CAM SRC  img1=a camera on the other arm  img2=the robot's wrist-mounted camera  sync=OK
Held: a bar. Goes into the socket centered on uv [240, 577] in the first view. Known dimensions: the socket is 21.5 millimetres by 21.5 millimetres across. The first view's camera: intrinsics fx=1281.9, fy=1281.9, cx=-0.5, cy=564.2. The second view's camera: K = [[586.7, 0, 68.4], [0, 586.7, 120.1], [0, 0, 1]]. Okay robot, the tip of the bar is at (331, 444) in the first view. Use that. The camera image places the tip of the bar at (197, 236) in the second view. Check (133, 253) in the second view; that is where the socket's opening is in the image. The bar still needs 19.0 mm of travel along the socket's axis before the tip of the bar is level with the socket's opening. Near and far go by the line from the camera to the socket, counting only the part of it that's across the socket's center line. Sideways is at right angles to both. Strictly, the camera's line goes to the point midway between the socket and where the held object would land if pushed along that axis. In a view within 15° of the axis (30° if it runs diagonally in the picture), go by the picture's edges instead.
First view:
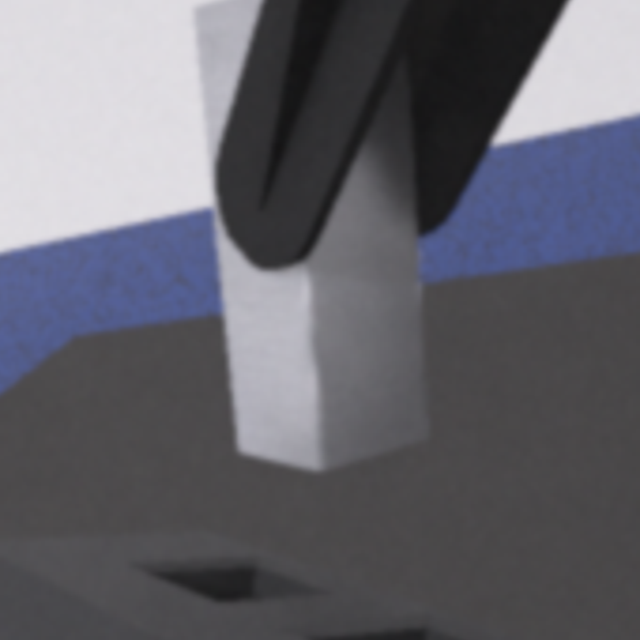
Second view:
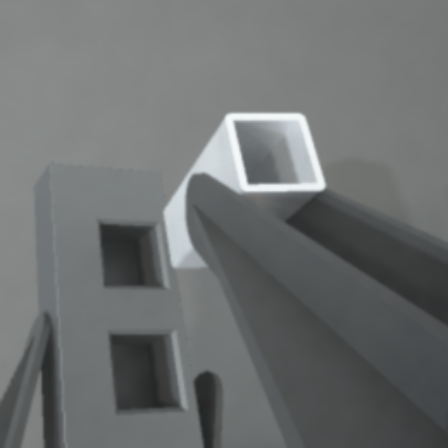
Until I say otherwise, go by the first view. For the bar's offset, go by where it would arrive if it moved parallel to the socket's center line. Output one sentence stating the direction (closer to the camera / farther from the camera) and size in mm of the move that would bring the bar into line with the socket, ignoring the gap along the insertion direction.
Move it 9.0 mm closer to the camera.
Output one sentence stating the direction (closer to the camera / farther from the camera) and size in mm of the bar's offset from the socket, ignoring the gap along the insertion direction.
The bar is 9.0 mm farther from the camera.
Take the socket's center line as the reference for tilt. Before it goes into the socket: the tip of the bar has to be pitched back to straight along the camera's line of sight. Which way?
Toward the lens
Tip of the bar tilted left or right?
Right
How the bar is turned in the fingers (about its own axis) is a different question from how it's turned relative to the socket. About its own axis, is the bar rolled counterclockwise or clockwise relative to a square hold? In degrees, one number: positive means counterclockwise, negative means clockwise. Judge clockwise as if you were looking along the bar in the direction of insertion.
0
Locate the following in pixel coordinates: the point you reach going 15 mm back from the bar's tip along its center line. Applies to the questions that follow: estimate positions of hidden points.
(323, 342)
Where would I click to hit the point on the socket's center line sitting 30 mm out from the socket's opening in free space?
(258, 367)
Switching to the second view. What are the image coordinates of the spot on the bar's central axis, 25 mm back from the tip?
(222, 208)
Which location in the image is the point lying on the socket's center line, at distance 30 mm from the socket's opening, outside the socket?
(174, 223)
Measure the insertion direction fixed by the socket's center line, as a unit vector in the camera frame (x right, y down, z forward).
[-0.32, 0.49, 0.81]
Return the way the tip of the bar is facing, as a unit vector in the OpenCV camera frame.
[-0.10, 0.49, 0.86]
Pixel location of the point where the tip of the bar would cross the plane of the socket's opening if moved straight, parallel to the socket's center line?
(170, 254)
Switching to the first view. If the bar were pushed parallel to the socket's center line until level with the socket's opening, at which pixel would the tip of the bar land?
(318, 571)
